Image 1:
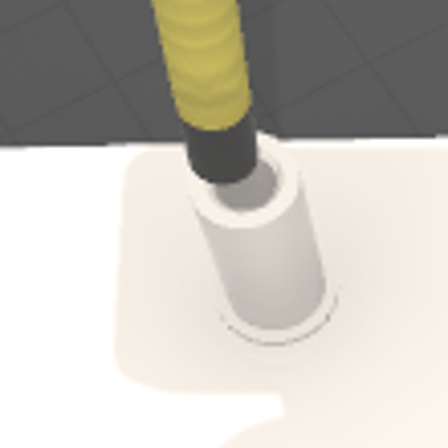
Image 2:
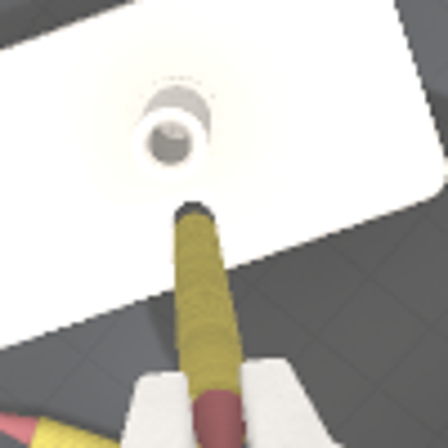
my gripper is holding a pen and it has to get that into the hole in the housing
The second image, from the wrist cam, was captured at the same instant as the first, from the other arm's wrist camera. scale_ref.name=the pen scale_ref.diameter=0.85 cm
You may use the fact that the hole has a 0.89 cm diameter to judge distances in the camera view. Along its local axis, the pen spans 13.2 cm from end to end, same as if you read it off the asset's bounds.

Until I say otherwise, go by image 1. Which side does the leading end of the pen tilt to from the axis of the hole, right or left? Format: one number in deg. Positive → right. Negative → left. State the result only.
-3.8

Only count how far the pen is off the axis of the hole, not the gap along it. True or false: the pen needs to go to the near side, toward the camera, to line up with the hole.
False

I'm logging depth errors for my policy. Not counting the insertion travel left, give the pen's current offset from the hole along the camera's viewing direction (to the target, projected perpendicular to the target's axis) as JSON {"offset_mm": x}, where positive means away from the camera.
{"offset_mm": -12.0}

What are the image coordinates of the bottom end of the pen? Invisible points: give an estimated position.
(224, 159)

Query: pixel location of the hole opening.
(244, 179)

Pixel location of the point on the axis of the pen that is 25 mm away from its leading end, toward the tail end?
(201, 36)

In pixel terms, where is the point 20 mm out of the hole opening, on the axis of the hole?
(219, 99)

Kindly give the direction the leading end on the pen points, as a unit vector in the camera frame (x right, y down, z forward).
[-0.10, 0.40, 0.91]

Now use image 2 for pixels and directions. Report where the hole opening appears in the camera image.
(169, 144)

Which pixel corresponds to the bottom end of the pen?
(193, 221)

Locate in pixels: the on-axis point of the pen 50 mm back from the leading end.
(201, 284)

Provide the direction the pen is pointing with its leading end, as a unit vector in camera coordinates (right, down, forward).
[-0.06, -0.21, 0.98]

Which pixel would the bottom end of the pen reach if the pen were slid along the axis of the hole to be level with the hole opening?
(197, 194)

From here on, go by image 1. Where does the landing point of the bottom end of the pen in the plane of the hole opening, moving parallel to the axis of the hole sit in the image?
(254, 254)

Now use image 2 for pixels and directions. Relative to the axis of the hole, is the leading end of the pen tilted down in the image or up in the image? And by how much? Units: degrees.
down, 1.6°

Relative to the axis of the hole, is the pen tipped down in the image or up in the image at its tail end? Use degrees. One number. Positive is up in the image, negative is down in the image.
1.6
